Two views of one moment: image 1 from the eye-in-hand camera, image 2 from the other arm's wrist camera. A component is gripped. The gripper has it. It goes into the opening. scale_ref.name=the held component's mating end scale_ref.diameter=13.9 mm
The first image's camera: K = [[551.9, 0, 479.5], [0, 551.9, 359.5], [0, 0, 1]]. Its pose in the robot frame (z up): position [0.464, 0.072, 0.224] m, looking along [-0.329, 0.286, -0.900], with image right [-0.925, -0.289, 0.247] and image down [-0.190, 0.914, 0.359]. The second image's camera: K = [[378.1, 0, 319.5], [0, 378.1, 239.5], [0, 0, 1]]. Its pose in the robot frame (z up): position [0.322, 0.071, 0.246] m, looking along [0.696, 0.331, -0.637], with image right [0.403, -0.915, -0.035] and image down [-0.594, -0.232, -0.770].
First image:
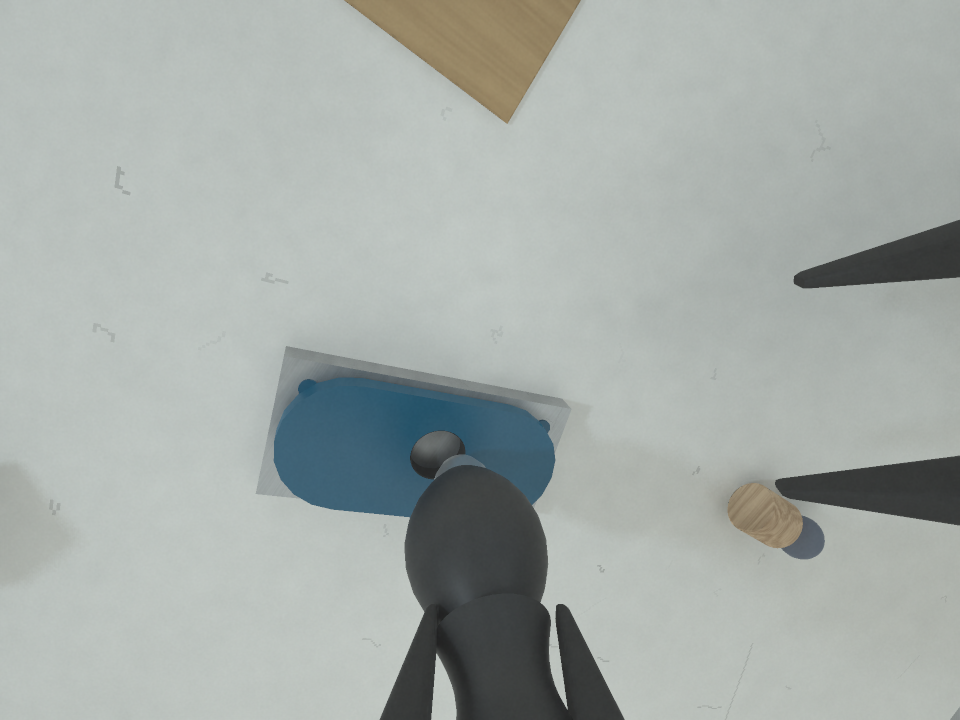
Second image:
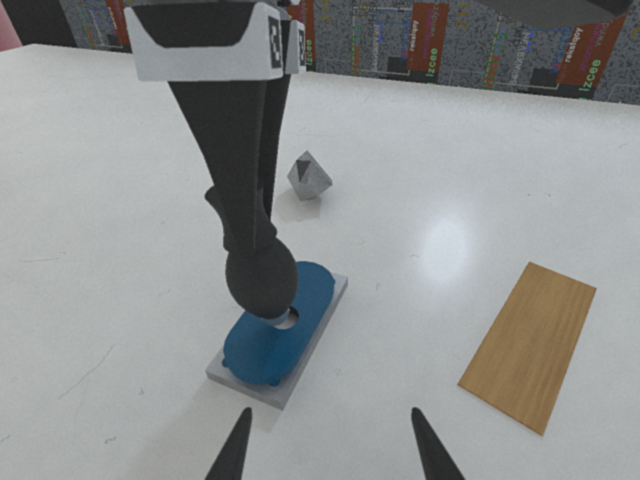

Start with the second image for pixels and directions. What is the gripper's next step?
Swing the component's rear end 6° to the right and 7° nearer to the camera, pivoting on its leading end. Shift the component 0.0035 m to the right and 0.0038 m further from the camera. Then push it straight in.
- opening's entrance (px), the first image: (438, 455)
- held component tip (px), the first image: (459, 470)
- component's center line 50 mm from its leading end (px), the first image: (496, 651)
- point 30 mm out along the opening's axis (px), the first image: (462, 526)
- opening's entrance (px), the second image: (283, 316)
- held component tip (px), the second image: (276, 317)
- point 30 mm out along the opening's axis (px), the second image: (277, 273)
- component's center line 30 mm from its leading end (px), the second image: (260, 268)
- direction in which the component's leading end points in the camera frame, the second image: [0.17, 0.82, 0.55]
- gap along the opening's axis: 0.0051 m
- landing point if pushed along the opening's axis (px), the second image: (277, 324)
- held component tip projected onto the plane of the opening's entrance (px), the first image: (455, 460)
